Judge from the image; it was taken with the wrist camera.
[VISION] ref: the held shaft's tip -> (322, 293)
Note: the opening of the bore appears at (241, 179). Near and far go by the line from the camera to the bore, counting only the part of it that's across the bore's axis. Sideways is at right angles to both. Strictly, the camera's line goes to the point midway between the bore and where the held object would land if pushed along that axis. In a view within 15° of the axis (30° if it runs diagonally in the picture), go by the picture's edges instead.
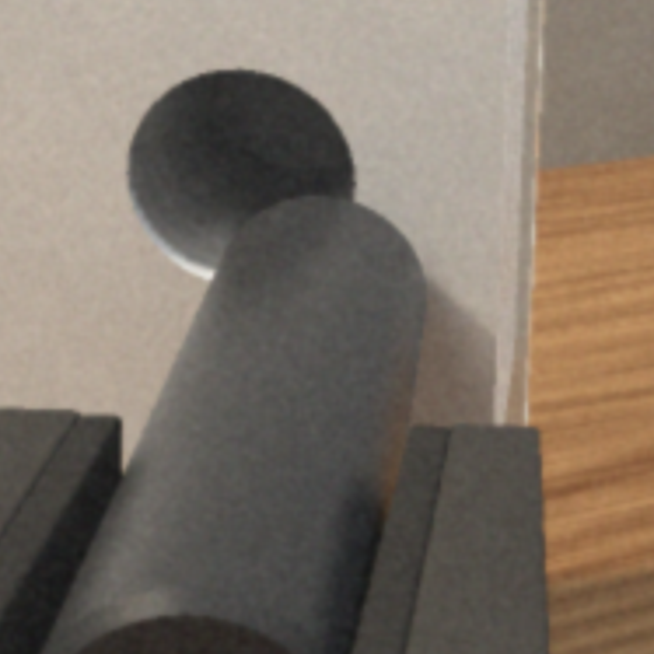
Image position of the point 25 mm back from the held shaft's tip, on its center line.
(286, 416)
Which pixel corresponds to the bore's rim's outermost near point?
(287, 81)
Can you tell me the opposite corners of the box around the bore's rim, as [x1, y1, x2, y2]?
[127, 69, 355, 285]
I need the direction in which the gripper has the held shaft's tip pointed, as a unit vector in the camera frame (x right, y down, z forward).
[-0.07, -0.27, 0.96]
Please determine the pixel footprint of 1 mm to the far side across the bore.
12.2
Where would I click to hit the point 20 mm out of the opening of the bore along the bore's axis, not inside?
(189, 268)
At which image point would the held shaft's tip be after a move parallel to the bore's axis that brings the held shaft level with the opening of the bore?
(324, 286)
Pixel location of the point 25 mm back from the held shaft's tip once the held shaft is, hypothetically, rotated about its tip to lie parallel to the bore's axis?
(269, 427)
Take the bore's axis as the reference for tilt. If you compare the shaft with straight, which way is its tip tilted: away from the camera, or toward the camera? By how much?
Away from the camera, 3 degrees
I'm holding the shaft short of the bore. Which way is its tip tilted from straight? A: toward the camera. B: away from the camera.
B
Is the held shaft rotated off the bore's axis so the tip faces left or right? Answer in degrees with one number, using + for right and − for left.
-2
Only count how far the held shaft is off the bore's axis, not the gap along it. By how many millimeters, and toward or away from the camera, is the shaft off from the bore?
5.2 mm away from the camera.
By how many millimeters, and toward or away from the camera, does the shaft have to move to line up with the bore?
5.2 mm toward the camera.
